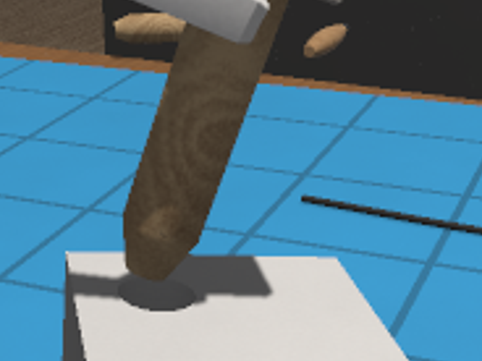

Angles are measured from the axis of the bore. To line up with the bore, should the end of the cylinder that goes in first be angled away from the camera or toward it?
away
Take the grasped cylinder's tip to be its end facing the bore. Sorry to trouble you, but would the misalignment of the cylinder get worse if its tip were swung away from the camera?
No
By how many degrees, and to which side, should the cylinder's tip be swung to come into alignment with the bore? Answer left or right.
14 degrees, right
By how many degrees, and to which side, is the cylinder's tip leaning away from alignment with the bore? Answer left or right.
14 degrees, left
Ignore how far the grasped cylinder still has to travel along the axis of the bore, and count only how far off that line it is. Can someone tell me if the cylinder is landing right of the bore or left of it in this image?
It's landing left of it.
